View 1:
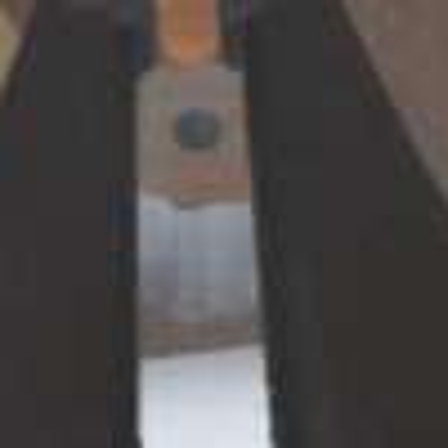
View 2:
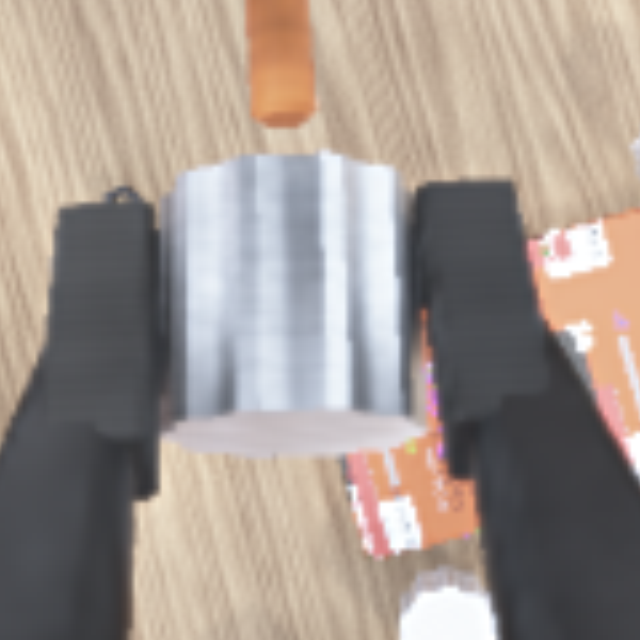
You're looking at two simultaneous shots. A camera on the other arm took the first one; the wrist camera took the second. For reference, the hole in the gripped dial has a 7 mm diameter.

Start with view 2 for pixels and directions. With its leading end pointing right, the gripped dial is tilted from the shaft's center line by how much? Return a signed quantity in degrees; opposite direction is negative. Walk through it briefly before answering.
Leading end at [288, 198]
20 mm back along its center line: [292, 404]
If it were straight, that would be at [301, 404]
The difference has a component of 8.4 px left
At about 10.9 px/mm, that's 8.4 / 10.9 = 0.8 mm
Its back end leans asin(0.8 / 20) = 2° that way, so its leading end points right
Final answer: 2

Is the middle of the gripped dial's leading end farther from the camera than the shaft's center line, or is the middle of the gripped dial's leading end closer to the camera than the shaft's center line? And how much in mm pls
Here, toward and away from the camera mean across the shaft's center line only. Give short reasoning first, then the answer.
View 2: leading end at [288, 198], shaft at [284, 120]
View 1: leading end at [198, 130], shaft at [190, 48]
Let g be the gap along the axis, d the offset away from view 2's camera, and s the offset to the right in view 2
s ≈ -0.1 mm
In view 2 it looks 7.5 mm out along the axis: 0.93 g + 0.37 d = 7.5
In view 1 it looks 10.2 mm out along the axis: 0.68 g - 0.73 d - 0.08 s = 10.2
Solving: g = 9.9 mm, d = -4.7 mm
Final answer: Closer, 4.7 mm

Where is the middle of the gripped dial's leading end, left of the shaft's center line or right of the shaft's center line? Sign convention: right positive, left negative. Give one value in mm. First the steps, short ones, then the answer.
Leading end at [288, 198], shaft at [284, 120]
Gap along the axis ≈ 10.0 mm
Pushed straight on, it lands at [281, 102]
Its miss has a component of 1.2 px left
Scale that way ≈ 10.02 px/mm
Offset = 1.2 / 10.02 = 0.1 mm
Final answer: -0.1

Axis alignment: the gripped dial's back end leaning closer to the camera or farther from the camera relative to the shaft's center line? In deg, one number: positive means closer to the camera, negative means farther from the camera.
1
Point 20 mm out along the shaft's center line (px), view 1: [196, 151]
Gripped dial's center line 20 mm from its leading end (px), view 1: [198, 229]
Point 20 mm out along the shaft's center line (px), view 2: [296, 311]
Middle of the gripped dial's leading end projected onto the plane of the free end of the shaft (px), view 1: [195, 77]

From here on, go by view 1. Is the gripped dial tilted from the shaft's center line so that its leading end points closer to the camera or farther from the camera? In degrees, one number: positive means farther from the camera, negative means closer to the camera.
1

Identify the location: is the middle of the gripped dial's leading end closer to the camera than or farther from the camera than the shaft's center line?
Closer
